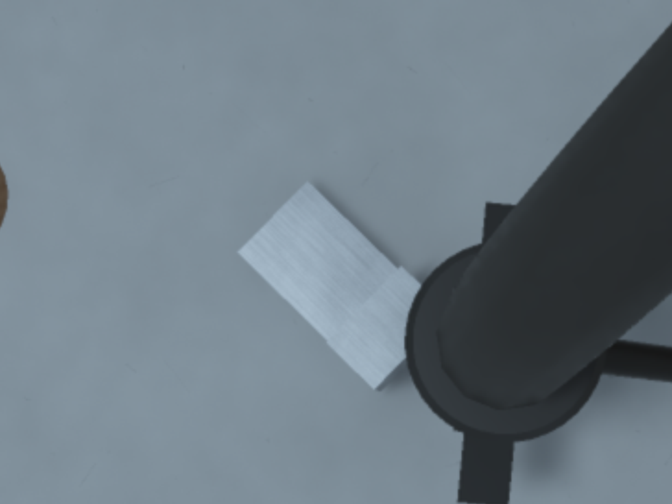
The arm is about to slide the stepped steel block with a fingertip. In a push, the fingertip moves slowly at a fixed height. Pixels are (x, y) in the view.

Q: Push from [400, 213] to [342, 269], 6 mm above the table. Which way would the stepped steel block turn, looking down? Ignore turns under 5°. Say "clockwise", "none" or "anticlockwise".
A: anticlockwise
